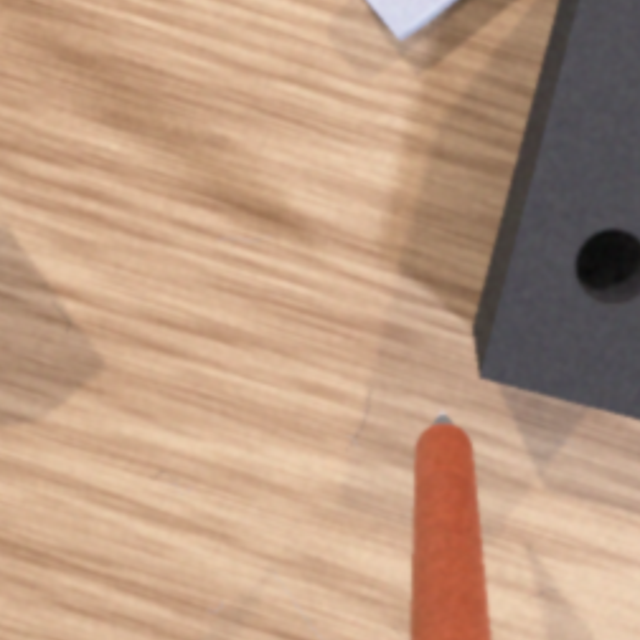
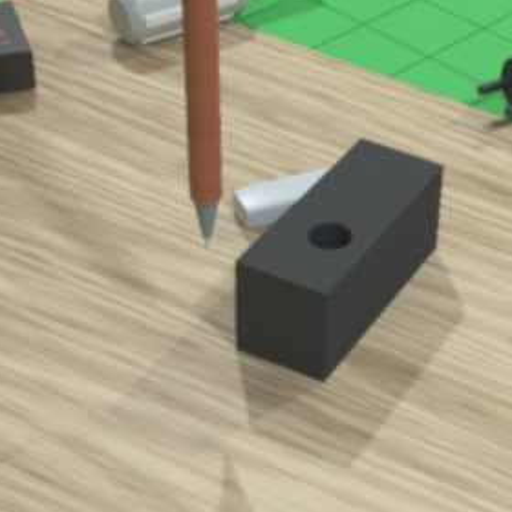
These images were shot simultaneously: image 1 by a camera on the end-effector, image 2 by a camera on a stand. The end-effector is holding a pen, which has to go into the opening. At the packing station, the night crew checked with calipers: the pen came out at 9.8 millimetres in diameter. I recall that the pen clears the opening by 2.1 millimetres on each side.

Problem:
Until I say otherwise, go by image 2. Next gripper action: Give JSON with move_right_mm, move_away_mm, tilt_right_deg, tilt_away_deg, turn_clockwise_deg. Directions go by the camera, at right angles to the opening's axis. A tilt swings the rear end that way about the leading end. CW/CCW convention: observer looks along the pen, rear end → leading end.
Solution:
{"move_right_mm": 37.7, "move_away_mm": 15.4, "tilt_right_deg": 0, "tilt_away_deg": 0, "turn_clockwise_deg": 0}
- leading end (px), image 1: (442, 413)
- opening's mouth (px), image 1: (613, 267)
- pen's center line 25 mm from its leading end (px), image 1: (444, 462)
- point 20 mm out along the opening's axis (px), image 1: (629, 291)
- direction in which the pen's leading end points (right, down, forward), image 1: [0.01, 0.00, 1.00]
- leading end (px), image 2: (207, 248)
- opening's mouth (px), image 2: (329, 235)
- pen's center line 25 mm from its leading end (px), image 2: (205, 182)
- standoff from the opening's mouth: 6.7 mm
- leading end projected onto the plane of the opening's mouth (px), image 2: (208, 265)
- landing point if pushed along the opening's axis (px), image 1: (442, 402)
